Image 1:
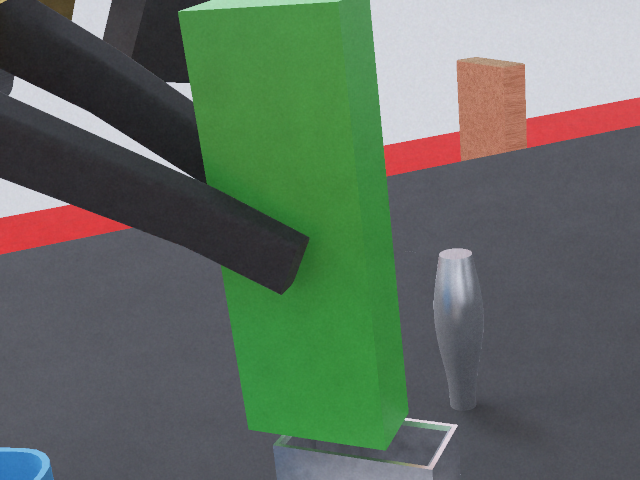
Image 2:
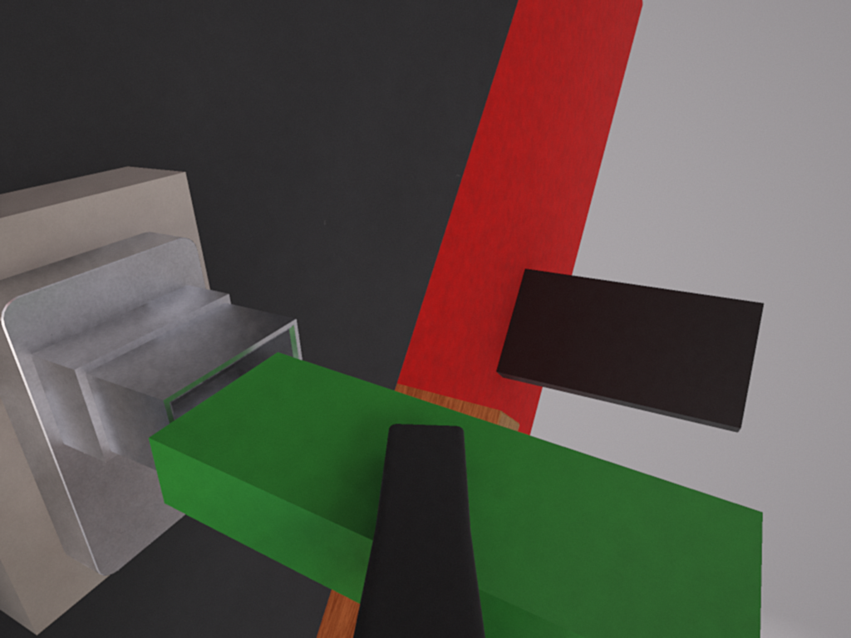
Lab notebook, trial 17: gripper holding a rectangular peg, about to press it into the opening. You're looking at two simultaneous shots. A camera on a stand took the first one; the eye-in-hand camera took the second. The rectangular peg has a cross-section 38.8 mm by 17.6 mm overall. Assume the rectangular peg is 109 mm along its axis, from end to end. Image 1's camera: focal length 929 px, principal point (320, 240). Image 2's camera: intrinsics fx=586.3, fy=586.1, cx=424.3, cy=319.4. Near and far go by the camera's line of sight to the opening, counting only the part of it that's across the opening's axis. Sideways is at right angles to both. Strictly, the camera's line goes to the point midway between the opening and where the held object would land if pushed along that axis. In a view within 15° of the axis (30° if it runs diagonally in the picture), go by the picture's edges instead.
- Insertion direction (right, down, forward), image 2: [-0.88, -0.18, 0.44]
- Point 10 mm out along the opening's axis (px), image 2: (276, 403)
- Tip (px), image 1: (328, 421)
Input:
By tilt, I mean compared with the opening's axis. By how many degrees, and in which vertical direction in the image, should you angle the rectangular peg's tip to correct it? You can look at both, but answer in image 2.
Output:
3° down
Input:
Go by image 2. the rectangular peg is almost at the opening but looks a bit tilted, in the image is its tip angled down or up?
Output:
its tip is angled up.
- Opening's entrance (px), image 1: (365, 435)
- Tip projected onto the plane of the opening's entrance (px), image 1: (329, 431)
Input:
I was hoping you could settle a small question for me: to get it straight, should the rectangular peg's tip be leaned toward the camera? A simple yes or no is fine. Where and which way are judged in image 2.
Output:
No
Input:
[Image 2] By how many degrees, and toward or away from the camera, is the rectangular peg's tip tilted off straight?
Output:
3 degrees, toward the camera.
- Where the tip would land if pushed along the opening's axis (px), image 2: (216, 418)
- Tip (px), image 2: (225, 421)
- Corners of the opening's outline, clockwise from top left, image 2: (174, 403), (292, 329), (300, 386), (191, 469)
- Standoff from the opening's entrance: 3.1 mm
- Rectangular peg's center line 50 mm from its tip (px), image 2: (414, 498)
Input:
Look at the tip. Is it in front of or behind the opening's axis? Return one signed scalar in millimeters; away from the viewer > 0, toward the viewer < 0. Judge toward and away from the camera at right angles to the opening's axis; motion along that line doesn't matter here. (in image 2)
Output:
-6.6
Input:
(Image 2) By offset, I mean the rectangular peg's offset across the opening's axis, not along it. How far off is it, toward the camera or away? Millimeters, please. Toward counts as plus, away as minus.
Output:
+6.6 mm
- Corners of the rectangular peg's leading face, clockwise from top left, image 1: (277, 395), (408, 412), (385, 450), (248, 429)
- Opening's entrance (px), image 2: (245, 393)
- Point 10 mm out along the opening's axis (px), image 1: (362, 400)
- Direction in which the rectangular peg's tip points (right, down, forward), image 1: [0.12, 0.92, 0.37]
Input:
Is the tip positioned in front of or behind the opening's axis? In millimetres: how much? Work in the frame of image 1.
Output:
Behind, 3.5 mm
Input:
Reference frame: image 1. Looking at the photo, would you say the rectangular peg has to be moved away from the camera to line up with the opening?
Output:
No
